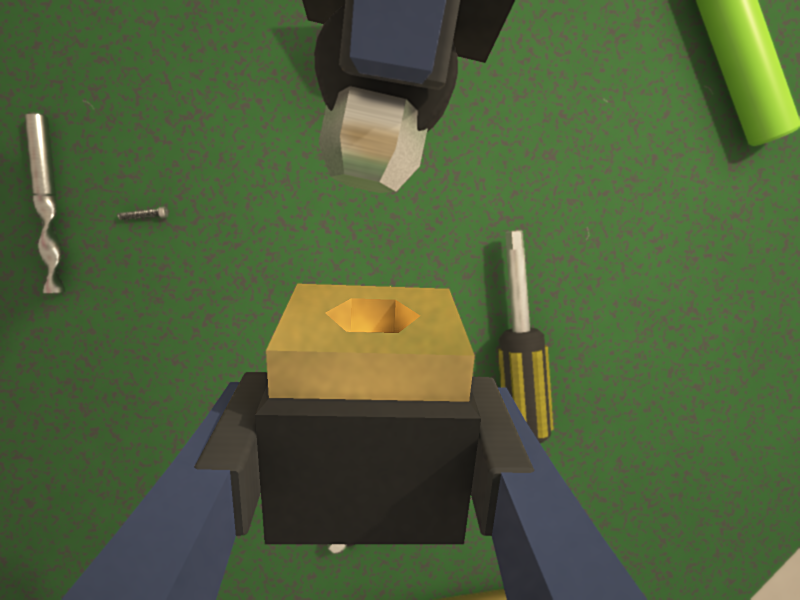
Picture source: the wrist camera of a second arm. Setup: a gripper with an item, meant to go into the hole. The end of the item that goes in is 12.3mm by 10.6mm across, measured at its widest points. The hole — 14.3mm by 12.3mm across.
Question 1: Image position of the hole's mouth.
(373, 314)
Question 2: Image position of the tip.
(363, 184)
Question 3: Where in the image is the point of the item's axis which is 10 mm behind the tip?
(380, 101)
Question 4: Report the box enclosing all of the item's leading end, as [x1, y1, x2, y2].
[331, 174, 394, 192]
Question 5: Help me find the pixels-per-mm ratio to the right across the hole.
6.7
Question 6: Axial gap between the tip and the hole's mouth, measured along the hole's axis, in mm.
20.1 mm
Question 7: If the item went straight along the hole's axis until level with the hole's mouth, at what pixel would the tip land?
(359, 336)
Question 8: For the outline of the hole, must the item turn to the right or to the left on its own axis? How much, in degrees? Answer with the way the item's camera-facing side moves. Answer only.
right, 3°
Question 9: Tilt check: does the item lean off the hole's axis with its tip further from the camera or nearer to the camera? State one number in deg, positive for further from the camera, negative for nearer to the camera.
-19
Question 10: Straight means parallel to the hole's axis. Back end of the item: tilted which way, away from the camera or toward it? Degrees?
Away from the camera, 19°
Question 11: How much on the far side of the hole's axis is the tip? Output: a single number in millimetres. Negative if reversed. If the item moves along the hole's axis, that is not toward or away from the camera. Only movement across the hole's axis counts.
-7.4
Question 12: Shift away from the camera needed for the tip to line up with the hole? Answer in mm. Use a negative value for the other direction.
7.4
